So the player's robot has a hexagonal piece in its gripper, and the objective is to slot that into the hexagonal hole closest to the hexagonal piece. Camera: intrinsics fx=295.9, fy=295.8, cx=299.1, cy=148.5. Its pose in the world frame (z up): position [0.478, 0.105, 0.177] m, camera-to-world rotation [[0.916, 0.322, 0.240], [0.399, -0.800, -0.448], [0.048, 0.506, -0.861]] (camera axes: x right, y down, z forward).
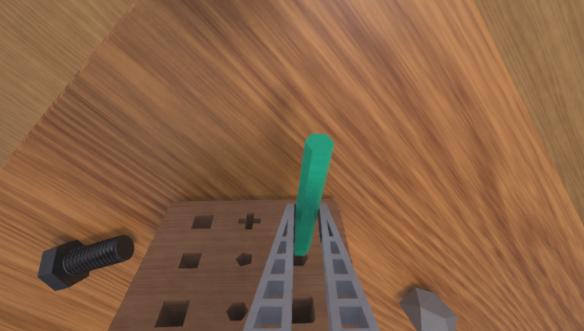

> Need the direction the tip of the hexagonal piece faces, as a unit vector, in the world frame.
[0.32, -0.91, -0.26]
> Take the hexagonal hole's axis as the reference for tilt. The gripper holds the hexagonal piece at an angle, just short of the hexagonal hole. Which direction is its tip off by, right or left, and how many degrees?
Left, 4 degrees
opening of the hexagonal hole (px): (297, 257)
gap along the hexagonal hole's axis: 9.4 mm
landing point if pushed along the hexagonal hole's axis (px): (299, 258)
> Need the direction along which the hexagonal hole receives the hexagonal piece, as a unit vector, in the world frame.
[0.38, -0.93, 0.00]
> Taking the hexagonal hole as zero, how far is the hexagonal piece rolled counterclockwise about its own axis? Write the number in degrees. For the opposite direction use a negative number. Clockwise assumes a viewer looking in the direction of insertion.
-3
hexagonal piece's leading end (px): (300, 247)
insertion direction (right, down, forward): [-0.02, 0.86, 0.51]
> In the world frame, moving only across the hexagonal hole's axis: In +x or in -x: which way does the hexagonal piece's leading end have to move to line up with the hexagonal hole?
-x
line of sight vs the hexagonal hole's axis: 39°
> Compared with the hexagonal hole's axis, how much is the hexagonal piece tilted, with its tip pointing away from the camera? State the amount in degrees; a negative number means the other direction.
+15
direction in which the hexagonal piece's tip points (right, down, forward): [-0.09, 0.70, 0.71]
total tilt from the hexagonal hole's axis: 15°
